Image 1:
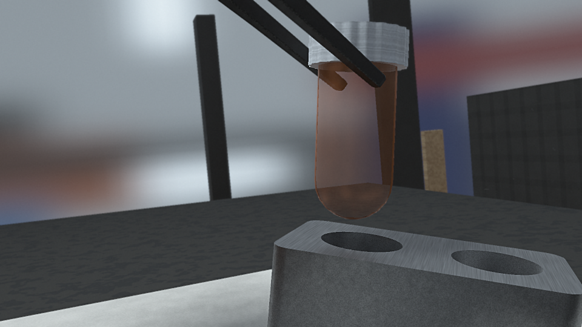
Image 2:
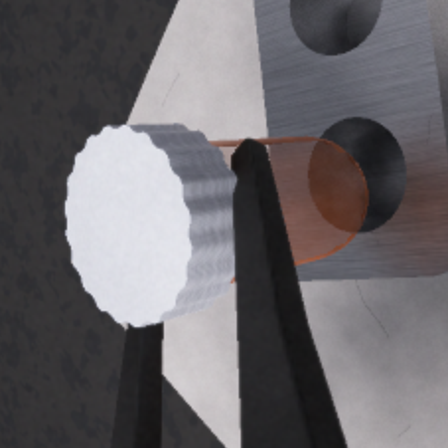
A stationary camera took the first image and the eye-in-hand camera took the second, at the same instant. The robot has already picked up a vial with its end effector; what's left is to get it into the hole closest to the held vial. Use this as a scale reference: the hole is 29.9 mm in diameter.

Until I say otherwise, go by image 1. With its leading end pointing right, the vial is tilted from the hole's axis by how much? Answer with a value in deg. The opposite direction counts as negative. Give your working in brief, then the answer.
Leading end at [351, 218]
50 mm back along its center line: [356, 82]
If it were straight, that would be at [364, 82]
The difference has a component of 7.9 px left
At about 2.78 px/mm, that's 7.9 / 2.78 = 2.8 mm
Its tail end leans asin(2.8 / 50) = 3° that way, so its leading end points right
=> +3
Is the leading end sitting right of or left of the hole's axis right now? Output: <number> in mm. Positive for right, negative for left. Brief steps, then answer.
Leading end at [351, 218], hole at [361, 241]
Gap along the axis ≈ 7.9 mm
Pushed straight in, it lands at [349, 239]
Its miss has a component of 11.7 px left
Scale that way ≈ 2.74 px/mm
Offset = 11.7 / 2.74 = 4.3 mm
=> -4.3
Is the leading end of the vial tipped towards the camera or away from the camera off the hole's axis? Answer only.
towards
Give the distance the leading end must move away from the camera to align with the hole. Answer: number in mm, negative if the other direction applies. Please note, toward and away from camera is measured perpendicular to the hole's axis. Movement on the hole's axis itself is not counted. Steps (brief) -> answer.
Image 1: leading end at [351, 218], hole at [361, 241]
Image 2: leading end at [340, 192], hole at [355, 175]
Let g be the gap along the axis, d the offset away from image 1's camera, and s the offset to the right in image 1
s ≈ -4.3 mm
In image 1 it looks 7.9 mm out along the axis: 0.97 g + 0.22 d = 7.9
In image 2 it looks 3.8 mm out along the axis: 0.52 g + 0.82 d + 0.25 s = 3.8
Solving: g = 7.9 mm, d = 0.9 mm
=> -0.9
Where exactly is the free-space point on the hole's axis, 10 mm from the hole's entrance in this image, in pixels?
[364, 214]
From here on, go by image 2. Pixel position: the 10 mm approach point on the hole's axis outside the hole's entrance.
[334, 175]
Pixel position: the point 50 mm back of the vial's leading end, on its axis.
[195, 215]
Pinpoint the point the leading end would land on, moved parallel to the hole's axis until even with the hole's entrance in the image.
[356, 192]
